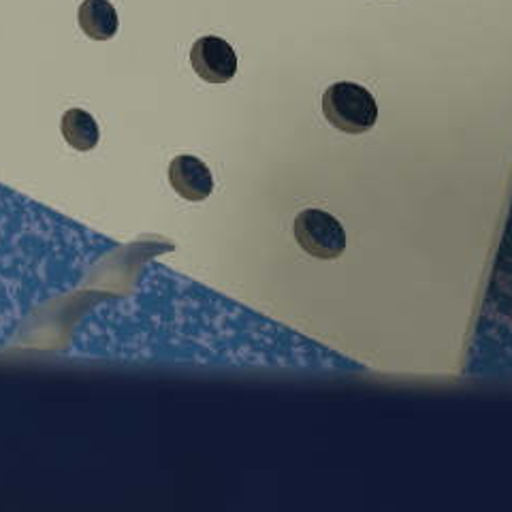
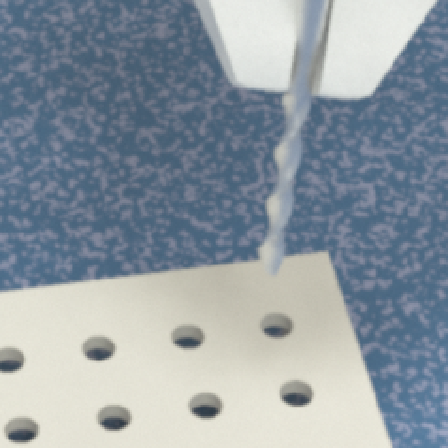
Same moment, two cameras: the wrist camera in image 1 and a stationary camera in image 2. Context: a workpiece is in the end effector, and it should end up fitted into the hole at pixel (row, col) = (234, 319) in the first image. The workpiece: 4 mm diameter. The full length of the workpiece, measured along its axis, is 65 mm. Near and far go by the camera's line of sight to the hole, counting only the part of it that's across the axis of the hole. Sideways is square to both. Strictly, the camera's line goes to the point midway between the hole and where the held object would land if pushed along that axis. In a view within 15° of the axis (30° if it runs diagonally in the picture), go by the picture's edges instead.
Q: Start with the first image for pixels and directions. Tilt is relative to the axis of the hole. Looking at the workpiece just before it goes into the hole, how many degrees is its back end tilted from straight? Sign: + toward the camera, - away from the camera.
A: -3°

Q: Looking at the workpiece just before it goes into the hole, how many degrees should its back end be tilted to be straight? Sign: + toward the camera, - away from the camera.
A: +3°

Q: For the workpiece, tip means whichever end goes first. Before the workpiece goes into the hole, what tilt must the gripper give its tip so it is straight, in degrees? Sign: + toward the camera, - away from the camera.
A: -3°

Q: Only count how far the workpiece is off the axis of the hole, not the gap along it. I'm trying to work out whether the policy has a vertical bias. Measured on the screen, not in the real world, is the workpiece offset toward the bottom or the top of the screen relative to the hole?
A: Top

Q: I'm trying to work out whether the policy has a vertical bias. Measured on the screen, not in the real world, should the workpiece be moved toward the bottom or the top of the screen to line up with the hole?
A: Bottom
